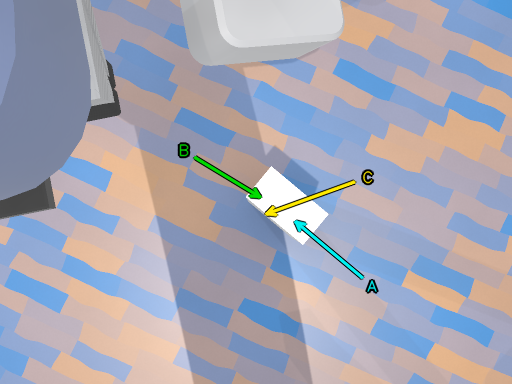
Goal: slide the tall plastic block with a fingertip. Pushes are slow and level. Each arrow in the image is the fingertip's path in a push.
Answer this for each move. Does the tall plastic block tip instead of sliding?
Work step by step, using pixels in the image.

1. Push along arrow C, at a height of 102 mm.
Center of mass: (282, 206)
Path: (354, 182) to (266, 213)
The push is 102 mm up, and the edge of the base is 9 mm past the center of mass.
Tipping takes table friction over about 0.1, and most tables have more.
Answer: Yes
